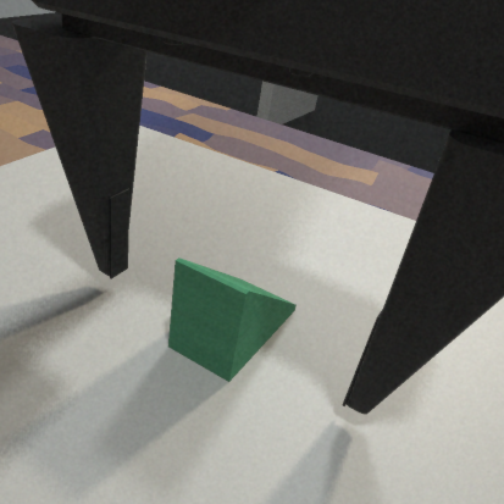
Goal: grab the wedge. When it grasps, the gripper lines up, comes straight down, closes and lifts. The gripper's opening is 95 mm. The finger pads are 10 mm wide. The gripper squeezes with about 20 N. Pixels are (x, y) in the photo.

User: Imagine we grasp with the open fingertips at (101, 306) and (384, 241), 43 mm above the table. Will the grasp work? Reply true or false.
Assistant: false
